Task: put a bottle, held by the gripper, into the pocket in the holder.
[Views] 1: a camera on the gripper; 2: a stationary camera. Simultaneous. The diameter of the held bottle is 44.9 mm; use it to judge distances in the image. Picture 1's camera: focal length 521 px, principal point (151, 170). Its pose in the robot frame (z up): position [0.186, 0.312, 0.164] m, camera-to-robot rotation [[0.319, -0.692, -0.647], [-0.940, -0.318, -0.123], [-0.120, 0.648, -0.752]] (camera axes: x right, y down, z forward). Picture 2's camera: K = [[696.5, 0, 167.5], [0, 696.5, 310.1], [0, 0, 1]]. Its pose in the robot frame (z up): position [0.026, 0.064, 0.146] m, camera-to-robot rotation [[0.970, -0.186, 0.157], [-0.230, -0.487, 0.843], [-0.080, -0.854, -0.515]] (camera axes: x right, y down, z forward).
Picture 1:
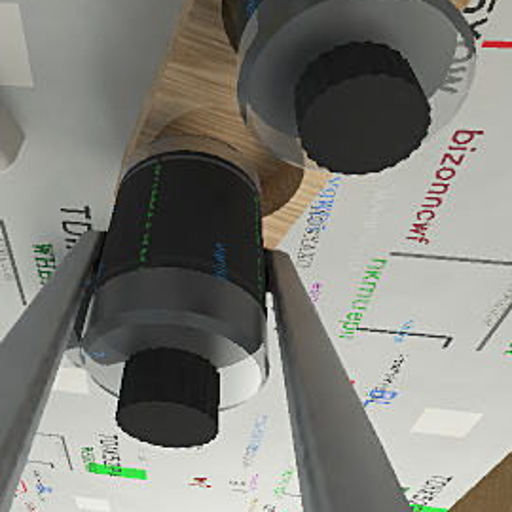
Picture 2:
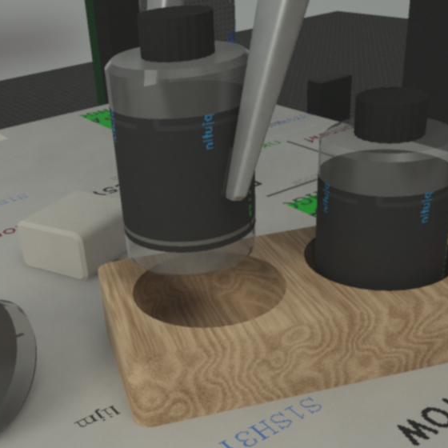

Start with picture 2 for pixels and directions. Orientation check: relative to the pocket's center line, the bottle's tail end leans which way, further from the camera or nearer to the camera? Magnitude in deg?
0°
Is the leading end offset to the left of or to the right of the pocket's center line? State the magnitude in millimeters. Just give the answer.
5.2 mm left
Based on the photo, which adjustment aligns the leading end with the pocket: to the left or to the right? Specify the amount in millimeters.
5.2 mm right
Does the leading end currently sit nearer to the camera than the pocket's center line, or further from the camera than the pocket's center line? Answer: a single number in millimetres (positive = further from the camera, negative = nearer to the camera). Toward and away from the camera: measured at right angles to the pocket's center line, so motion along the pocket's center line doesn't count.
9.8
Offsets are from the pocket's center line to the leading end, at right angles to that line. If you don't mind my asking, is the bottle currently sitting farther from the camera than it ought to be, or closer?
farther
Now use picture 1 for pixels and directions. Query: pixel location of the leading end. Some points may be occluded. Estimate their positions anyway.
(189, 185)
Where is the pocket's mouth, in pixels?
(224, 170)
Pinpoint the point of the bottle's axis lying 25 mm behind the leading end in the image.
(184, 243)
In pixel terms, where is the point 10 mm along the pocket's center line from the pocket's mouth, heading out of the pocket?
(223, 190)
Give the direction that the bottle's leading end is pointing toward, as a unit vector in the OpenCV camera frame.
[0.12, -0.65, 0.75]
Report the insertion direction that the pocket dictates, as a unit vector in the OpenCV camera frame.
[0.12, -0.65, 0.75]
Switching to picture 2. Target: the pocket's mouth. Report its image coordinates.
(208, 286)
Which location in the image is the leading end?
(191, 248)
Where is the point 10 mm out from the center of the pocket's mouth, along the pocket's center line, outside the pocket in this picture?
(207, 260)
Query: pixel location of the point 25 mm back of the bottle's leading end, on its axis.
(186, 181)
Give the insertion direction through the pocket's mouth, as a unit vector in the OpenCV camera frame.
[0.08, 0.85, 0.51]
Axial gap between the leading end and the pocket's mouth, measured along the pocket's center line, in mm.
10.0 mm
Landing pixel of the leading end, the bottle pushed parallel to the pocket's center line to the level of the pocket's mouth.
(193, 273)
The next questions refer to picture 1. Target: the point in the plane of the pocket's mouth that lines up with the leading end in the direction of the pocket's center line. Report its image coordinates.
(191, 166)
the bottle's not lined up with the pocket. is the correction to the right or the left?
to the right
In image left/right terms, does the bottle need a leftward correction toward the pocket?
No
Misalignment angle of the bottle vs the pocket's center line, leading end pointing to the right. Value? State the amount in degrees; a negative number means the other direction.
0
